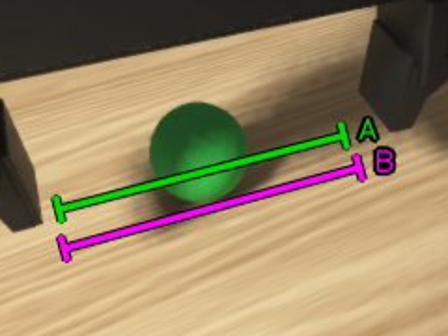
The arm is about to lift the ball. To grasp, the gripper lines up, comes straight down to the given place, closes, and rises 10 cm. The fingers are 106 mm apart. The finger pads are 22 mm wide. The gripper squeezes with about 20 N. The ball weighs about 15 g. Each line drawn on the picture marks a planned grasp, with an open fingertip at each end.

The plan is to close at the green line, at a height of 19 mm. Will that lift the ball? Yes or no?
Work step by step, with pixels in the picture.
Open fingertips: (58, 209) and (343, 135)
Way in: clear.
The fingers overlap it by 17 mm from their tips.
Width at the pads: 35 mm
Once gripped, the pads press on it about 10° from head-on.
Weight: about 15 g
Center of mass: (198, 152), 9 mm horizontally from the middle of where it's gripped
The pads can hold that.
Answer: Yes
